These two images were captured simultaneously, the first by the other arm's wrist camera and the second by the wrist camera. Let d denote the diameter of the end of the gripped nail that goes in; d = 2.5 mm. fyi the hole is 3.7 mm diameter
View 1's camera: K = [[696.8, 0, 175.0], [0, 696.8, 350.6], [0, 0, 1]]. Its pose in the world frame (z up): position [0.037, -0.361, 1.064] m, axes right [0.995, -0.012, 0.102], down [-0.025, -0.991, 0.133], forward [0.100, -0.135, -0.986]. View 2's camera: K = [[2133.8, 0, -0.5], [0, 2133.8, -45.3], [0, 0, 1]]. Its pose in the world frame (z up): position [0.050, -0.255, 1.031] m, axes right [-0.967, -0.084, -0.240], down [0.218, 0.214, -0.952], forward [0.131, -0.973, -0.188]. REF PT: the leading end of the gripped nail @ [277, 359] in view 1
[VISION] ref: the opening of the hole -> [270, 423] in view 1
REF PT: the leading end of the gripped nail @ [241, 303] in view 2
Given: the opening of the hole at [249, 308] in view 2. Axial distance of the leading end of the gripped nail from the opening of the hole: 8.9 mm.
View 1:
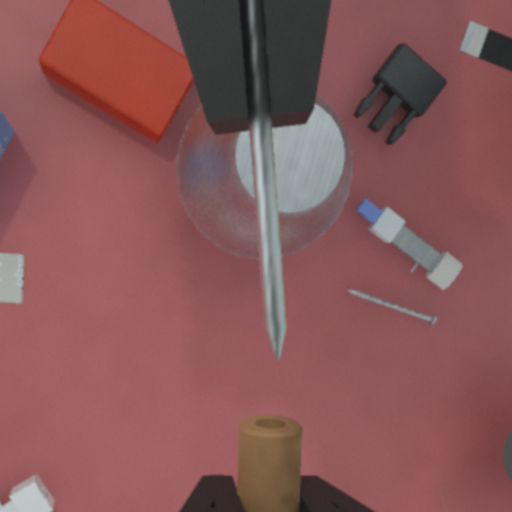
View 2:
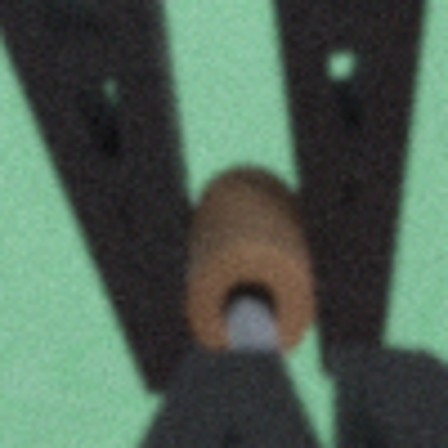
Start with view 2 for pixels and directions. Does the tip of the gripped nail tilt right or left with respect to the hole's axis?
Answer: left
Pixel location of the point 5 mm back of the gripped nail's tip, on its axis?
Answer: [251, 330]
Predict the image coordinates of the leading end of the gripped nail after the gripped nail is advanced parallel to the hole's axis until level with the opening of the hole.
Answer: [240, 262]
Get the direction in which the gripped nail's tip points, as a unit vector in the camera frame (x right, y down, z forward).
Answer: [0.00, -0.14, 0.99]
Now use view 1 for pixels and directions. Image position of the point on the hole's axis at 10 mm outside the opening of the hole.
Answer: [272, 344]
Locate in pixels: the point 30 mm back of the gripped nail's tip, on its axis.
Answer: [257, 90]
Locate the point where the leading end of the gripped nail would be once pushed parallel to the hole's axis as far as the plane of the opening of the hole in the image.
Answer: [275, 431]
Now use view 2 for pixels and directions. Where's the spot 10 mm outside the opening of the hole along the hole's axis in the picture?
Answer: [251, 357]
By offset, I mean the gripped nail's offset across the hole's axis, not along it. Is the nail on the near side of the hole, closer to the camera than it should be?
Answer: Yes
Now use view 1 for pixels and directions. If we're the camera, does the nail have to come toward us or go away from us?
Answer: away from us
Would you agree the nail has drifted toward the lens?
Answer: Yes
